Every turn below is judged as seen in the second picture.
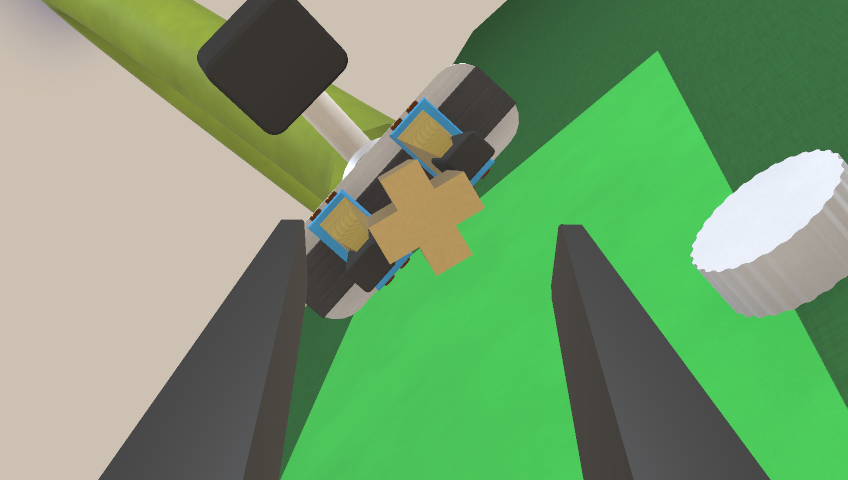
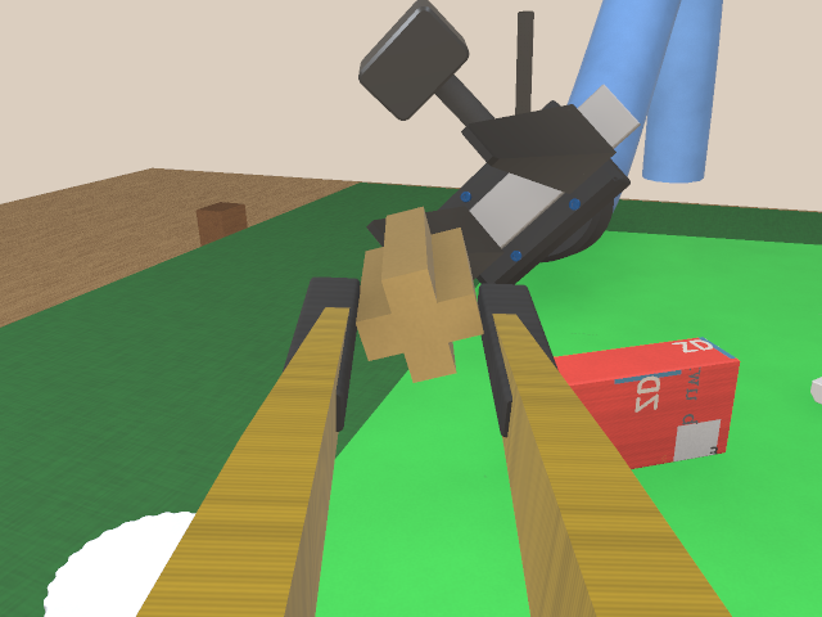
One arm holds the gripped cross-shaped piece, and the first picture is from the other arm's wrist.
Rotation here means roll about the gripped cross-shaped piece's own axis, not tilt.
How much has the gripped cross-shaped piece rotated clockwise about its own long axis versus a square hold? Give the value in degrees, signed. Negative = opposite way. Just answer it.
-17.5

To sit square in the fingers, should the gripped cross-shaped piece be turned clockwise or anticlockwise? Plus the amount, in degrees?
clockwise, 17.5°
